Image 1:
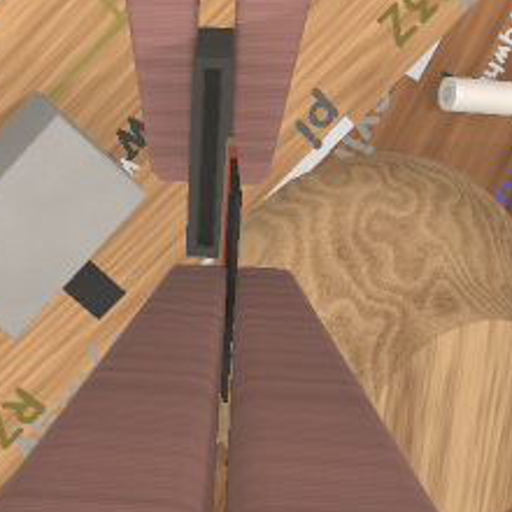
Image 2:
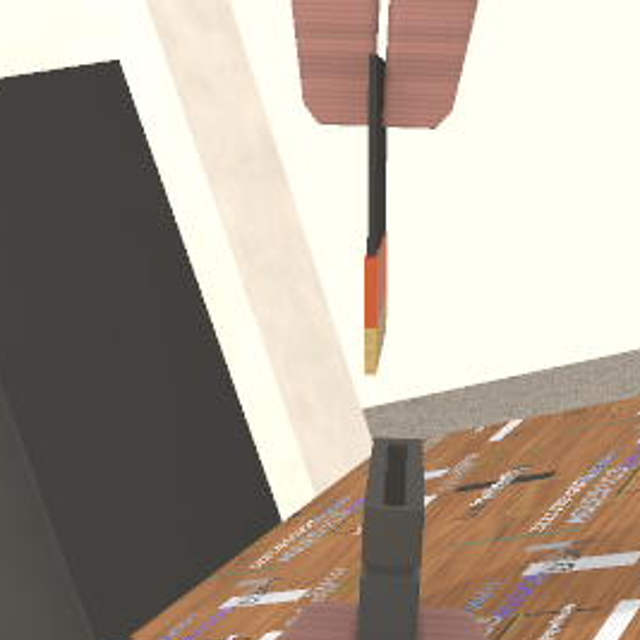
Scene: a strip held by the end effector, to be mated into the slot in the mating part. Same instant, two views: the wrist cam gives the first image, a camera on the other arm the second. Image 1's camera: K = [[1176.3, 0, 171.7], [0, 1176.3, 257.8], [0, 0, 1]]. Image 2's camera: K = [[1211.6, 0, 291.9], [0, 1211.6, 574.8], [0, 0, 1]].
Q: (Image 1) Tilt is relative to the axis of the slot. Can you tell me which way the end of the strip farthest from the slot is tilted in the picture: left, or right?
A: Right

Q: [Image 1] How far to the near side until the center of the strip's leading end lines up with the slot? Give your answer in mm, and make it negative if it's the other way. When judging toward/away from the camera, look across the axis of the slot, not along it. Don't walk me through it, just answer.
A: +6

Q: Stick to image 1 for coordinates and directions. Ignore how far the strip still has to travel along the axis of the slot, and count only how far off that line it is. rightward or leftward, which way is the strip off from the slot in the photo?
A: rightward

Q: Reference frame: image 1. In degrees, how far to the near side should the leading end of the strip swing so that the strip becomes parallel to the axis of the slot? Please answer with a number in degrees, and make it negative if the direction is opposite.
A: +2

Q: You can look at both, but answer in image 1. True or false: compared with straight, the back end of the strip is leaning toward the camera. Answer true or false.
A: true
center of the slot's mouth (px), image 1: (208, 161)
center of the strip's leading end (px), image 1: (225, 228)
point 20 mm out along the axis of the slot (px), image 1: (204, 209)
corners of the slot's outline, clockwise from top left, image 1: (204, 69), (220, 70), (212, 247), (197, 246)
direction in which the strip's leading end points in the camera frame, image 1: [0.02, -0.33, 0.95]
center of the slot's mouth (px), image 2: (396, 469)
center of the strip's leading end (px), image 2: (376, 349)
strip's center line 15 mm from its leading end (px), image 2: (377, 187)
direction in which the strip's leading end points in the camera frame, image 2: [0.01, 0.93, 0.36]
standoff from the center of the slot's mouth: 10 mm
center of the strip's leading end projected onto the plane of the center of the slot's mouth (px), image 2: (371, 454)
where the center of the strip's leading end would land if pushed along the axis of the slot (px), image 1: (226, 202)

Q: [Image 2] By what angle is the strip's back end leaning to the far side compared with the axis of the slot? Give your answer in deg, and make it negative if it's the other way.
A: -2

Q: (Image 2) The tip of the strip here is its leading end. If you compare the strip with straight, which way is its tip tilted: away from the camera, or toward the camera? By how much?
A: Away from the camera, 2 degrees
